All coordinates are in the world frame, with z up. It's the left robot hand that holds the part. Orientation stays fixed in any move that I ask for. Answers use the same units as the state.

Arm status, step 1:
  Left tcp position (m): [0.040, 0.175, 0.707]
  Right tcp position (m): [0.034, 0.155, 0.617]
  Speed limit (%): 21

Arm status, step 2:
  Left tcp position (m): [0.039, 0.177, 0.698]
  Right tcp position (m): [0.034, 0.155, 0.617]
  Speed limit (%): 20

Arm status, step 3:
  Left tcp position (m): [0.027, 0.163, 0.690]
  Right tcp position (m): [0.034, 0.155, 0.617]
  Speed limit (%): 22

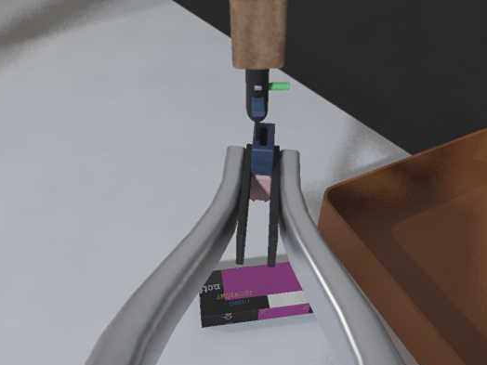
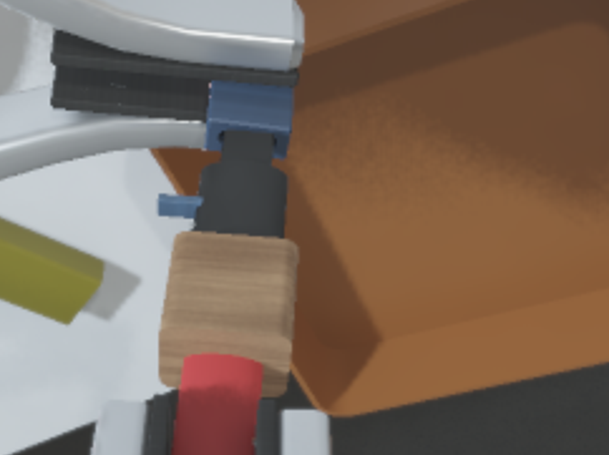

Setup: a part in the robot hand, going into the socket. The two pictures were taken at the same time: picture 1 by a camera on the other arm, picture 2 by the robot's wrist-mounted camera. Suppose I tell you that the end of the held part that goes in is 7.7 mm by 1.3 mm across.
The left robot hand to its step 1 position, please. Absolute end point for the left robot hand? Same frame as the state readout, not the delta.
[0.040, 0.175, 0.707]
